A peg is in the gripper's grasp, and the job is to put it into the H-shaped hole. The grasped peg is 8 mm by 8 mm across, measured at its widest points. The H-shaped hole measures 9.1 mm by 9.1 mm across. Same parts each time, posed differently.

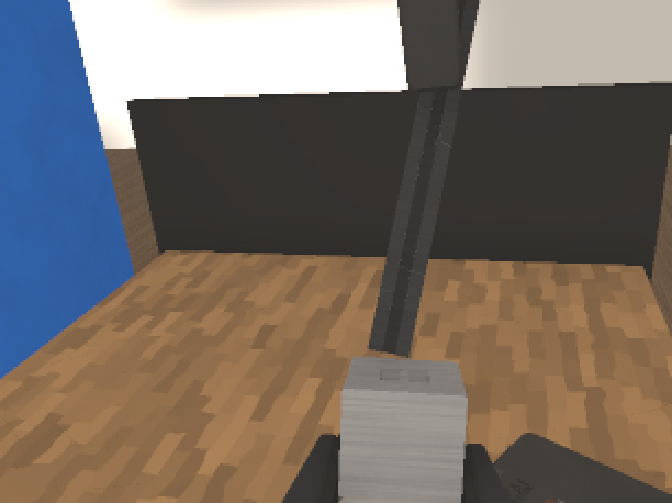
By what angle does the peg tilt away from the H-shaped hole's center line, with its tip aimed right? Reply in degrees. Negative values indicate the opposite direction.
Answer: -9

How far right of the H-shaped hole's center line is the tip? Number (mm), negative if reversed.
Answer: -3.4

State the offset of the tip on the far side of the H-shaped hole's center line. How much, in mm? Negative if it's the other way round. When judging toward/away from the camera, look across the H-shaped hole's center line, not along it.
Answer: 2.5

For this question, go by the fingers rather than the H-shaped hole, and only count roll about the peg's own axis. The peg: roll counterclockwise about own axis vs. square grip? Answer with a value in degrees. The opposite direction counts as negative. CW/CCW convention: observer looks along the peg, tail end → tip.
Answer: -1

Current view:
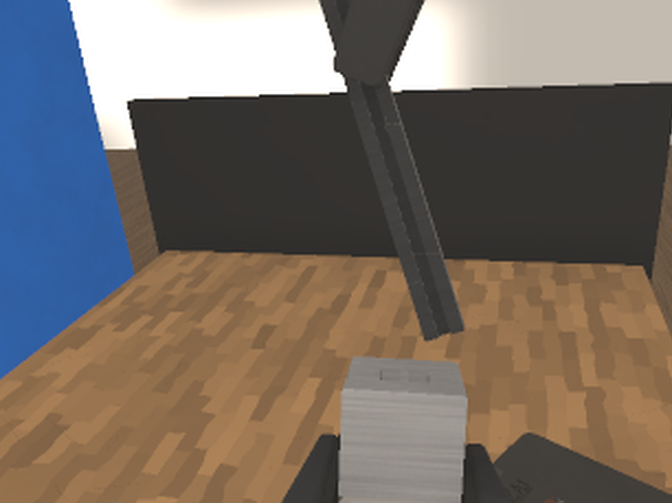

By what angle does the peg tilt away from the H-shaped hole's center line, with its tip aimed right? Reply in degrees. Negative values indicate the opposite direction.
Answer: 20

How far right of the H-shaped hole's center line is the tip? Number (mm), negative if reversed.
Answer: 7.4

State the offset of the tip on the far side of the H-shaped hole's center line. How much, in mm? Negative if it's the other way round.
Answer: 7.0

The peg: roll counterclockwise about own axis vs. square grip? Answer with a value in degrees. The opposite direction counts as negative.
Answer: 0

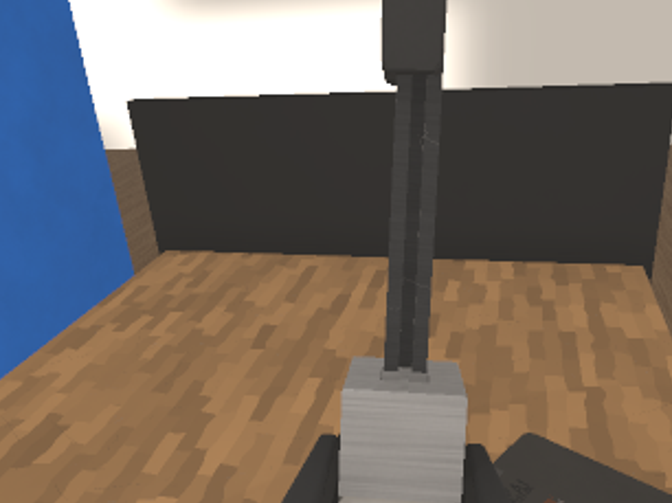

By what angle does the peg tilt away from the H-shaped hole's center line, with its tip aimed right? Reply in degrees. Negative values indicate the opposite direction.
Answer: 0

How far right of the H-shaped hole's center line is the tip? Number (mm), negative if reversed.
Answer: 0.0

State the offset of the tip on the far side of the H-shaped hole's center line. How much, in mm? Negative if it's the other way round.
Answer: 0.0

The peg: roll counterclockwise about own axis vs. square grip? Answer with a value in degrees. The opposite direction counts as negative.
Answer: 0

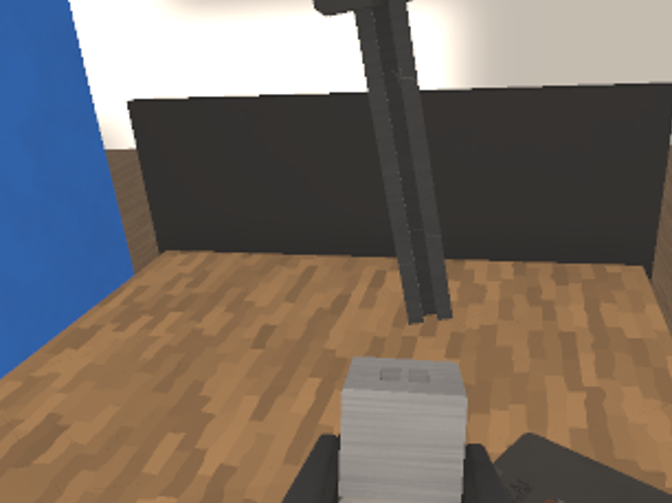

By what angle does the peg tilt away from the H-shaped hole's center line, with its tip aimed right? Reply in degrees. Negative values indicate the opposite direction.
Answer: 11

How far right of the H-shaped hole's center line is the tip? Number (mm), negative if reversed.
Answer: 4.0

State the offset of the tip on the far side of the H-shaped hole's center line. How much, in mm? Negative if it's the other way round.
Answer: -1.8

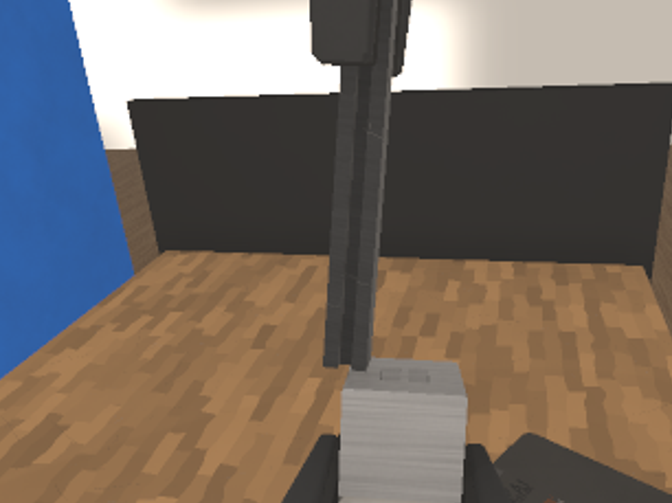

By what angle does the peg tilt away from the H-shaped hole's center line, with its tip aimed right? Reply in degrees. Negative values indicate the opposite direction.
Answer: -2

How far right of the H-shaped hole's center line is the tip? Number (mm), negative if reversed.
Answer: -10.9

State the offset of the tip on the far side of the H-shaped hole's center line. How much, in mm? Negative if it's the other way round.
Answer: -1.8

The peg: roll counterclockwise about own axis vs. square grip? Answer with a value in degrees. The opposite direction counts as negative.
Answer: 13

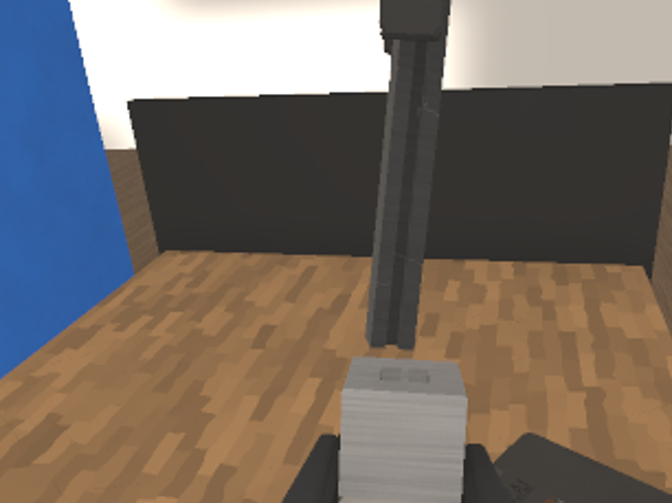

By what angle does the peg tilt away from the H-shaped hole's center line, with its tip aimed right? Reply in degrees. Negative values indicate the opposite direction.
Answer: -3

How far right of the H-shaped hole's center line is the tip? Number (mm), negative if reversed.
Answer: -3.3

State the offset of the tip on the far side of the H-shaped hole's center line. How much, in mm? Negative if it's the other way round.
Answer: -2.8
